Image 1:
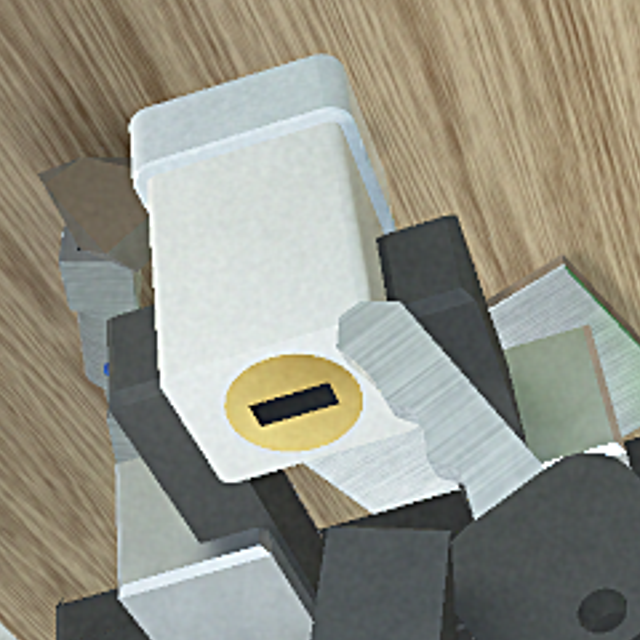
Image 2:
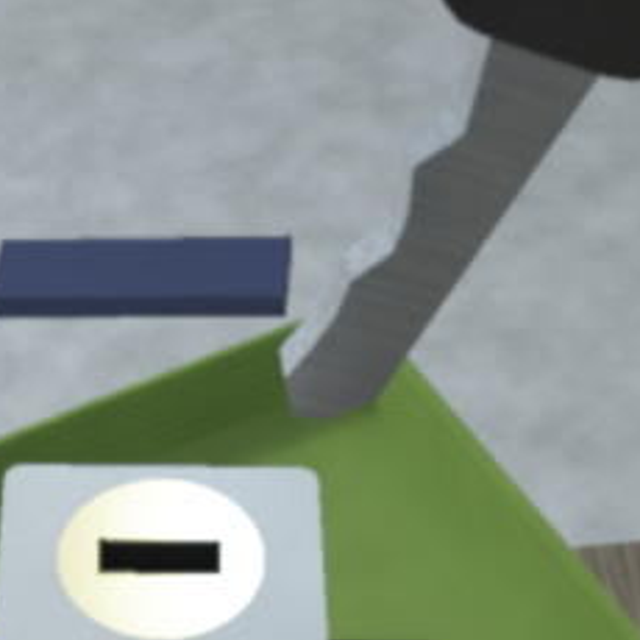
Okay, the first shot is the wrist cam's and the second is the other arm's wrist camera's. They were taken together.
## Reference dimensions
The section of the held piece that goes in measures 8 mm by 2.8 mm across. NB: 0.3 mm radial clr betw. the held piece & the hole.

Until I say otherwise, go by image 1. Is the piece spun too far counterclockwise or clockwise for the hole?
Counterclockwise
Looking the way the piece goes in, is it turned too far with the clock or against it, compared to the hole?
Against it
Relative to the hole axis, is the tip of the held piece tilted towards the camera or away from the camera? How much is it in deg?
away, 5.5°
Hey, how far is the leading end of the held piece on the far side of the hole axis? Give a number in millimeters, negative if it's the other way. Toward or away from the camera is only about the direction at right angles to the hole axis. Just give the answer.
-13.6
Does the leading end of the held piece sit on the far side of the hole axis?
no
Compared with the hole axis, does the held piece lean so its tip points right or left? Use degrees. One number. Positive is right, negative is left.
-20.6
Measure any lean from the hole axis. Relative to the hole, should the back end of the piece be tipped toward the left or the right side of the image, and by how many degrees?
Toward the left side, 20.6 degrees
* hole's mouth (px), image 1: (294, 404)
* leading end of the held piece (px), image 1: (355, 318)
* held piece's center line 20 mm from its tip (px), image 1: (459, 443)
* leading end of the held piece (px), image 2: (304, 403)
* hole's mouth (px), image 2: (160, 557)
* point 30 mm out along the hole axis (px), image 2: (164, 176)
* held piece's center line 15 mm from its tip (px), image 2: (409, 237)
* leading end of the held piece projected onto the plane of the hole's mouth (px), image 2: (300, 436)
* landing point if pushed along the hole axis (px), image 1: (351, 294)
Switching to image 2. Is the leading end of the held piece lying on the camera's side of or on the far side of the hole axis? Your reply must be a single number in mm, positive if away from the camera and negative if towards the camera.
12.2
